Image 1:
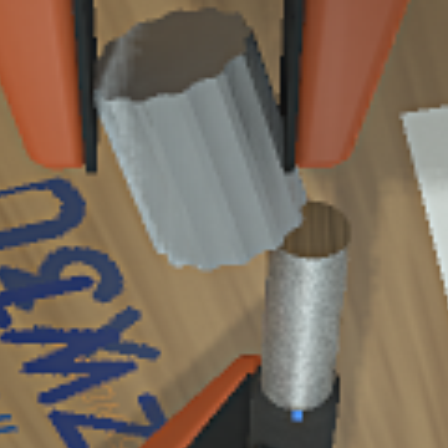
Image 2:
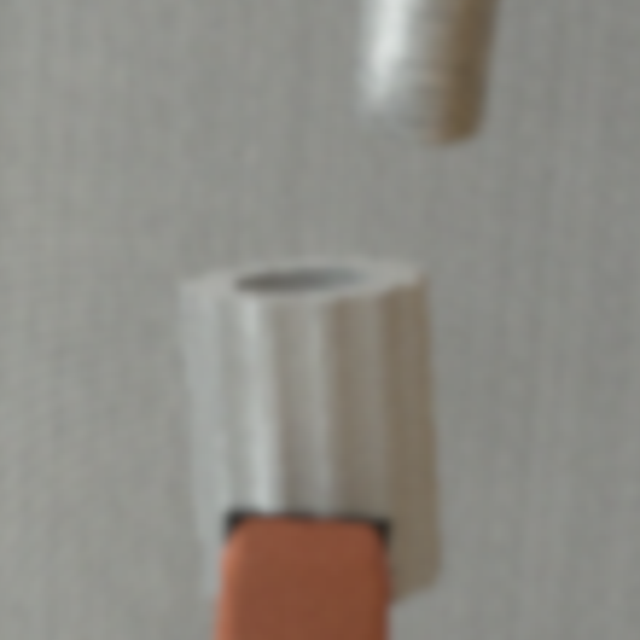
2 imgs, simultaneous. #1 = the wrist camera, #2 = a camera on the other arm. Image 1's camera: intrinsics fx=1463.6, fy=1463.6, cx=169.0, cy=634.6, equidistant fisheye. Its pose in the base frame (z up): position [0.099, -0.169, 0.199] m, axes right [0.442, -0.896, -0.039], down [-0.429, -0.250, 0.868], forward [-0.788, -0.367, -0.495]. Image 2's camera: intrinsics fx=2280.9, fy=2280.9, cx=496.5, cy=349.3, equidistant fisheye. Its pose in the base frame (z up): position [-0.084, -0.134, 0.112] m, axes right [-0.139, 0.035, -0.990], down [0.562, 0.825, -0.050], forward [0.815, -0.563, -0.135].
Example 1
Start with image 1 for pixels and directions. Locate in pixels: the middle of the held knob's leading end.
(229, 218)
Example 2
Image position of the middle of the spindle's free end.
(310, 229)
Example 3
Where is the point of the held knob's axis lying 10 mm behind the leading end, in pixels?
(195, 126)
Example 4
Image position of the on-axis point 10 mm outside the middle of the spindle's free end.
(316, 151)
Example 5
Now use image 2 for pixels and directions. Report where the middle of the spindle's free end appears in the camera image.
(417, 117)
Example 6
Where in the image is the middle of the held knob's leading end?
(302, 280)
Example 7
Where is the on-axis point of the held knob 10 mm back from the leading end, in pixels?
(313, 452)
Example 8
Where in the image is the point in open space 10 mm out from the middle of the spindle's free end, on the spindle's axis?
(398, 270)
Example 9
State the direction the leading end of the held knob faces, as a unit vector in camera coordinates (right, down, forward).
[-0.04, -0.98, -0.20]
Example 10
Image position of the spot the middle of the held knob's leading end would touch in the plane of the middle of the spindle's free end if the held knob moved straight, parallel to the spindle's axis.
(315, 162)
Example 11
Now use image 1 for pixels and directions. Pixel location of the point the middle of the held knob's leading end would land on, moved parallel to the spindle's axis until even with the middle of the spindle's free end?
(228, 274)
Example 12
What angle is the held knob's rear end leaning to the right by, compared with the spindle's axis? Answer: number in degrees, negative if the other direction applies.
-18
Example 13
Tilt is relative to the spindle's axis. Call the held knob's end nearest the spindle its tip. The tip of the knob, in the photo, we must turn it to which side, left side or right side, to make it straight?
left
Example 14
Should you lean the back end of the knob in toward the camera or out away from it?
toward
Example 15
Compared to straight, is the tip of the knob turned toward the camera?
Yes
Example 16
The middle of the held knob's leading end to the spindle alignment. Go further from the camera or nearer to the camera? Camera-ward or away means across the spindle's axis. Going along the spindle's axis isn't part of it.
Further
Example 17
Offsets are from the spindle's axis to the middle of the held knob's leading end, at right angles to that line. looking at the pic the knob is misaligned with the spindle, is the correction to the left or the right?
to the right
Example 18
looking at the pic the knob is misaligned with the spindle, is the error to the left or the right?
to the left
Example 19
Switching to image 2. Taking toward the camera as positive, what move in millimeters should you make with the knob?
-8.1 mm
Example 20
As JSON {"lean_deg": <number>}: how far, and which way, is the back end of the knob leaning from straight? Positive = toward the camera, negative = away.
{"lean_deg": 17}
